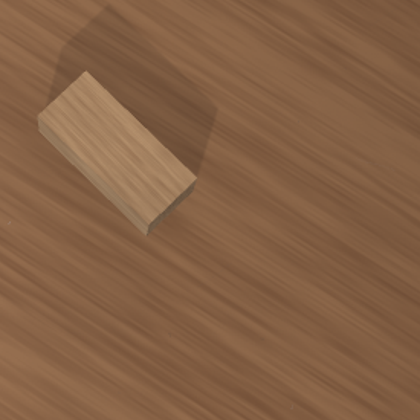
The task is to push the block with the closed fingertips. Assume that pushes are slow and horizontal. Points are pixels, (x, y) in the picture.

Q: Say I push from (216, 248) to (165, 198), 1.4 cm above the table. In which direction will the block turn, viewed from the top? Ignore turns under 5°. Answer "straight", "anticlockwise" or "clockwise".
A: straight
